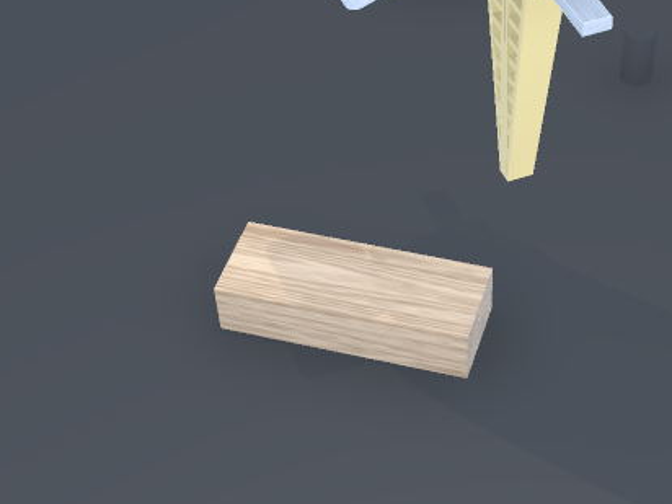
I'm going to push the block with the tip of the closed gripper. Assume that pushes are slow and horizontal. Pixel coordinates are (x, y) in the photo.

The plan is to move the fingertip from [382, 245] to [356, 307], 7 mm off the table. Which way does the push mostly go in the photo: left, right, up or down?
down

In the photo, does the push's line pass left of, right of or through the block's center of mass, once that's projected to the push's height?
Through it

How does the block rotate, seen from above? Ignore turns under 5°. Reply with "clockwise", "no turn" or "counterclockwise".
no turn
